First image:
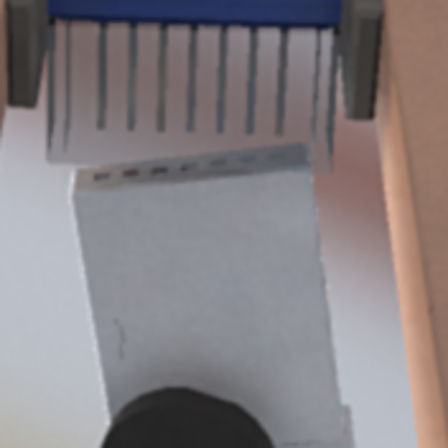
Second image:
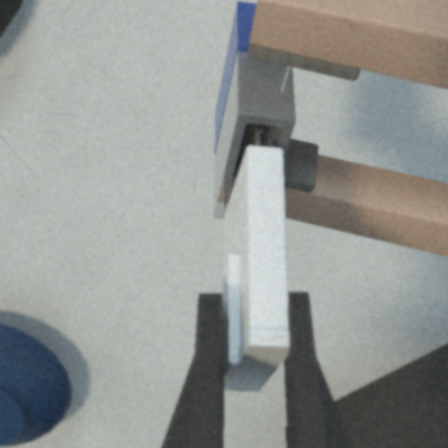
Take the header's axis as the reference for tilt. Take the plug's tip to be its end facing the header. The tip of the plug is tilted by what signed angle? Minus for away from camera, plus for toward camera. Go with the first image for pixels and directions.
-2°

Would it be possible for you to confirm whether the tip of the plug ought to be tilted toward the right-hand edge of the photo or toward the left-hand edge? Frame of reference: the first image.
It ought to be tilted toward the right-hand edge.
